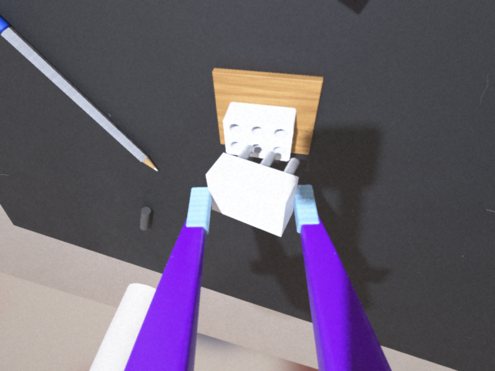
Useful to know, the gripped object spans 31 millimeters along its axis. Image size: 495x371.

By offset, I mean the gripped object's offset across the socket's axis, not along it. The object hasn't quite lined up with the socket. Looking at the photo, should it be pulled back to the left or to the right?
It should be pulled back to the left.
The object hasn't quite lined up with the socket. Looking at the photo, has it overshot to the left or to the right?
It has overshot to the right.
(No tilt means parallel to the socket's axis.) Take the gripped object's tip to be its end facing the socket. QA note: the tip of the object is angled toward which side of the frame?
Right
